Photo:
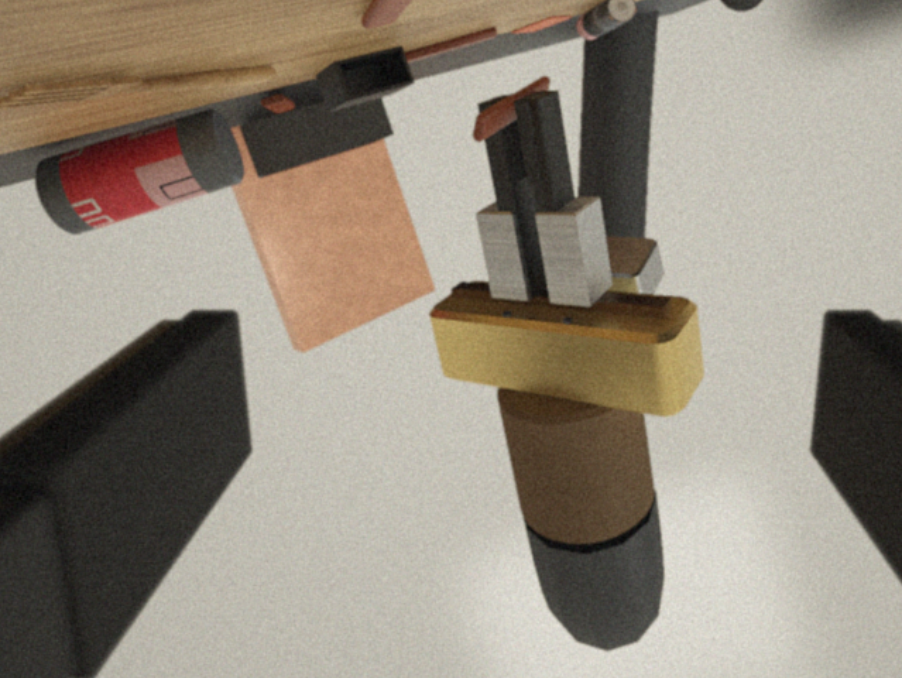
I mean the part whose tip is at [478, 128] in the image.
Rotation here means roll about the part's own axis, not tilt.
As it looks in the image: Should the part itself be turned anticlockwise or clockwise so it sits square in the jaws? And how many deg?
anticlockwise, 29°
